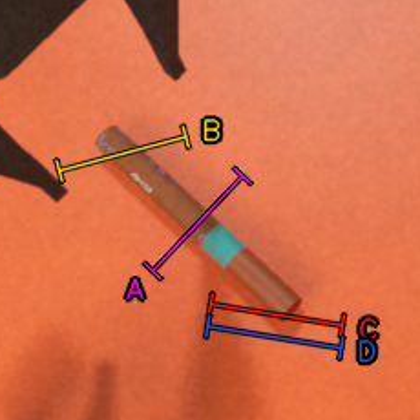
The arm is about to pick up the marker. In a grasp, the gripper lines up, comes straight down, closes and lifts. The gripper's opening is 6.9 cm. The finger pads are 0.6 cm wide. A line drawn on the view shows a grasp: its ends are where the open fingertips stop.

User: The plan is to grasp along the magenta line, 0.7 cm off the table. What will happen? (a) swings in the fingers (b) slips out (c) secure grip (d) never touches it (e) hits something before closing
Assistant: c
